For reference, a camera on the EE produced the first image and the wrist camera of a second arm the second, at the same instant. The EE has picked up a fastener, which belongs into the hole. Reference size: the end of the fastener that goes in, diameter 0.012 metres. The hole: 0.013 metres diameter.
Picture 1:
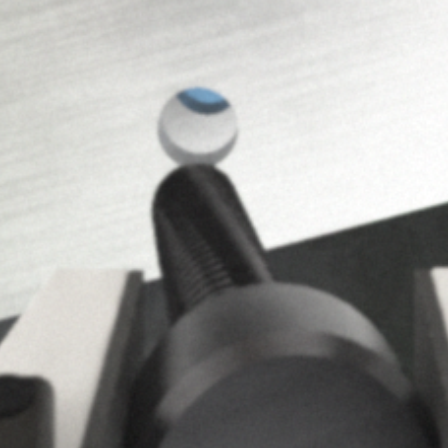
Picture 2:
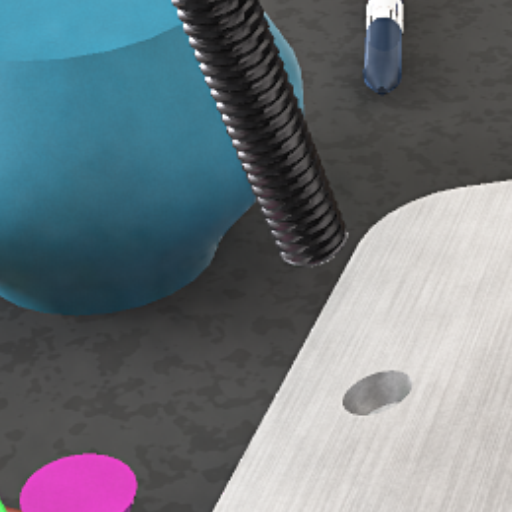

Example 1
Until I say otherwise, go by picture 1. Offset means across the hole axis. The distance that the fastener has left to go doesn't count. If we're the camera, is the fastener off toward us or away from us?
toward us
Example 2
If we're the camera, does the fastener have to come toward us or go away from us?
away from us
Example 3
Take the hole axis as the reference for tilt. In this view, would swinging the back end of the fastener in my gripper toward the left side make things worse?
No
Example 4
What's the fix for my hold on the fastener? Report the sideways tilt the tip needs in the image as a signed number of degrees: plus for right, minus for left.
7.2°
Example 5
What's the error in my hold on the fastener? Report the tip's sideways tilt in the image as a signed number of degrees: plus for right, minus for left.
-7.2°
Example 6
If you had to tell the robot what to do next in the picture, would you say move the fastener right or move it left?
I'd say move it left.
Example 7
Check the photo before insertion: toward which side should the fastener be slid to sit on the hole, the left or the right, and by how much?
The left, 1.6 mm
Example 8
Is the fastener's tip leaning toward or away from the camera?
It's leaning away from the camera.
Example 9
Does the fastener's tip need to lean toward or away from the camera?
It needs to lean toward the camera.
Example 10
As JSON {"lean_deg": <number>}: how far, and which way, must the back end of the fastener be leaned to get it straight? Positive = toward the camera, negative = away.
{"lean_deg": -9.2}
